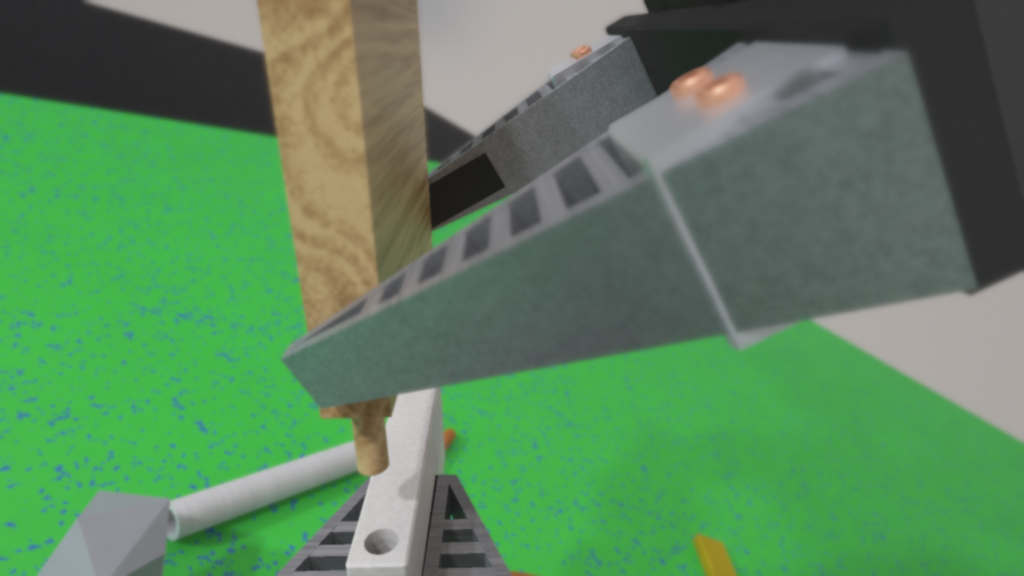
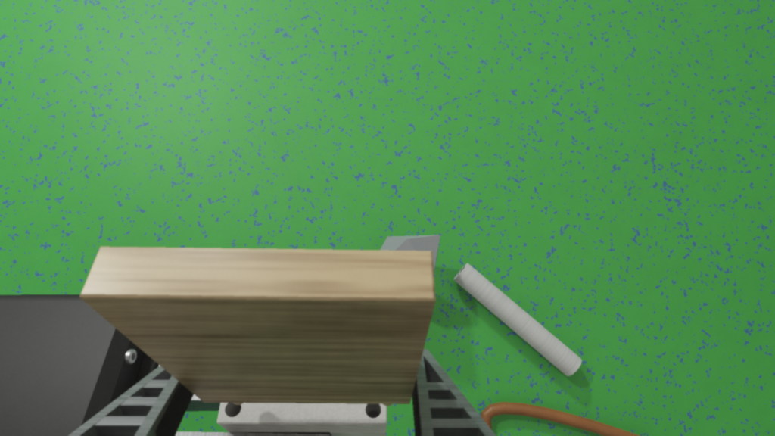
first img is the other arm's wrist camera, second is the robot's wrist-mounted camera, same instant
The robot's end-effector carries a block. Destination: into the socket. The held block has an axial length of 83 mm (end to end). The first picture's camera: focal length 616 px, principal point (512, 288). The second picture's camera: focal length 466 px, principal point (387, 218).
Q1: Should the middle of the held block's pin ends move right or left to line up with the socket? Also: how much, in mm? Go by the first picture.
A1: 0.1 mm right
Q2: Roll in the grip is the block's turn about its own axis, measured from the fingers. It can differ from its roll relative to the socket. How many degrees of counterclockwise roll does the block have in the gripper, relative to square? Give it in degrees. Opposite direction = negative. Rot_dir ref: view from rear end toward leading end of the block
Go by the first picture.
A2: 0
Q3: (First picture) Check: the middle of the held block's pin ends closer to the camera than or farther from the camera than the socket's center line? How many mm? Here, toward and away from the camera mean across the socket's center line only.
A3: 4.6 mm farther
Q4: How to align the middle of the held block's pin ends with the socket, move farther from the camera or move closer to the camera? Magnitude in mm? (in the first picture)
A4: 4.6 mm closer
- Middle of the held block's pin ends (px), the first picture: (396, 388)
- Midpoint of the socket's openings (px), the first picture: (402, 448)
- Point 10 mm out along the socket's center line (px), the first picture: (398, 403)
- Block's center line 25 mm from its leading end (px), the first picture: (385, 265)
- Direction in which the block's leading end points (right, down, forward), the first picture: [0.01, 0.92, 0.39]
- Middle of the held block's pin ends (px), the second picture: (313, 397)
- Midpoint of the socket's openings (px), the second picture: (303, 409)
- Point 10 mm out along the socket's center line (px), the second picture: (299, 401)
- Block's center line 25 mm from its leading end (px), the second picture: (304, 374)
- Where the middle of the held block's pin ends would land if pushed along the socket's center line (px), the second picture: (317, 406)
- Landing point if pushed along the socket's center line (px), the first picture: (401, 433)
